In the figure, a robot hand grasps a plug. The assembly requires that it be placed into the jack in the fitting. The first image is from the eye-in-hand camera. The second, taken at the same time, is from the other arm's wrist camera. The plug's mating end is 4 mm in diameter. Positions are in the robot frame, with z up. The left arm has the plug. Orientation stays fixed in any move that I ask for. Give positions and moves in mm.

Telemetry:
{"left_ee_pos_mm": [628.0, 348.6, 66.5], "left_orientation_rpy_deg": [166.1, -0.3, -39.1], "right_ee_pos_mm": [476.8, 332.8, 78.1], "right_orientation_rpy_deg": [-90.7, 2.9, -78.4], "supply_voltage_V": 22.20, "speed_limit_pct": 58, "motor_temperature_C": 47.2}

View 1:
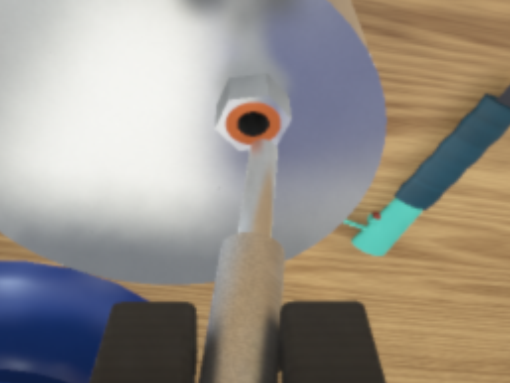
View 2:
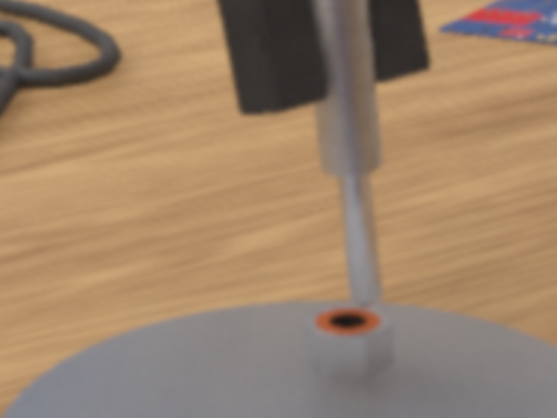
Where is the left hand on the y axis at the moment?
348.6
